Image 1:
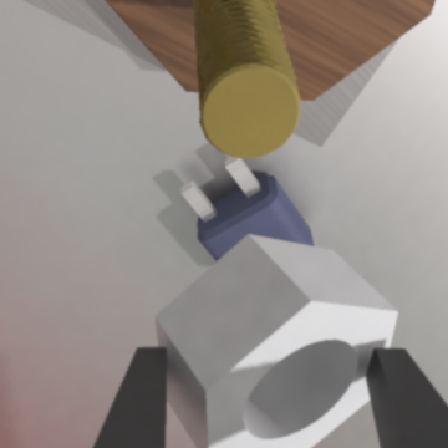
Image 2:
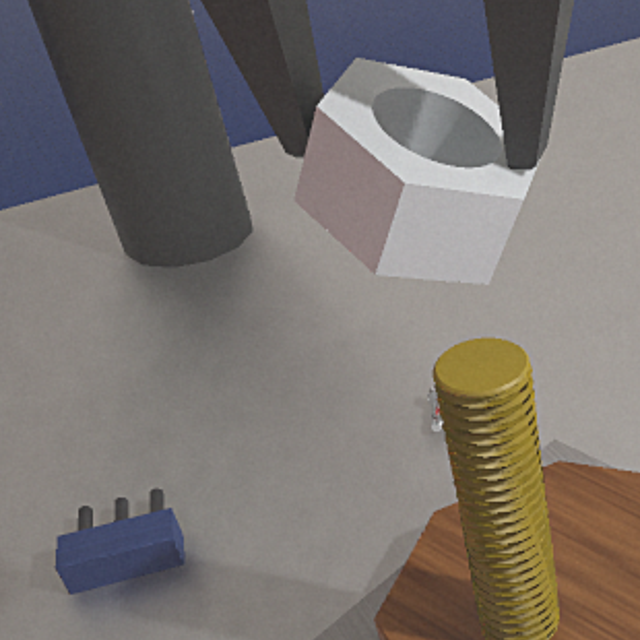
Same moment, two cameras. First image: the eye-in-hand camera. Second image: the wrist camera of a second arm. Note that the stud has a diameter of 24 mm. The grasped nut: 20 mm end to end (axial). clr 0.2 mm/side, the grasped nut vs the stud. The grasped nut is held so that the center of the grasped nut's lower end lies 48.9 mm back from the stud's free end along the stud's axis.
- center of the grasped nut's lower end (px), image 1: (245,323)
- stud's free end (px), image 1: (250,115)
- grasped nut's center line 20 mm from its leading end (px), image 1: (300,390)
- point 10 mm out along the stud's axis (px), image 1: (253,137)
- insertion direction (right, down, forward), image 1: [-0.01, -0.72, 0.69]
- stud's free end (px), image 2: (481,363)
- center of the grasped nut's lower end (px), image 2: (408,215)
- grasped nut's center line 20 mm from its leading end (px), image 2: (437,128)
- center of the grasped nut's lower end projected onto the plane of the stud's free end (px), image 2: (444,411)
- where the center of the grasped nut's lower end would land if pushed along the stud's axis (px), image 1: (232,186)
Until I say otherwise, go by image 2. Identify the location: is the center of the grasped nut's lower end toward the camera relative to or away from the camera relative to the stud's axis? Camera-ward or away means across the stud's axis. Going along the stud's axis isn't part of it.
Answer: toward
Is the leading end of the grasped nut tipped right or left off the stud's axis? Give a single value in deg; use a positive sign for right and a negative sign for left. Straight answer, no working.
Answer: -24.1
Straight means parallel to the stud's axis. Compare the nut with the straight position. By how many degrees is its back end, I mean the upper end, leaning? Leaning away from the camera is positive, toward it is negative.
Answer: -9.1°
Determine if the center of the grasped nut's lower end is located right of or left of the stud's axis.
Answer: left
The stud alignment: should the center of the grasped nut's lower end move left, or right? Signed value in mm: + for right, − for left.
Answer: 10.1
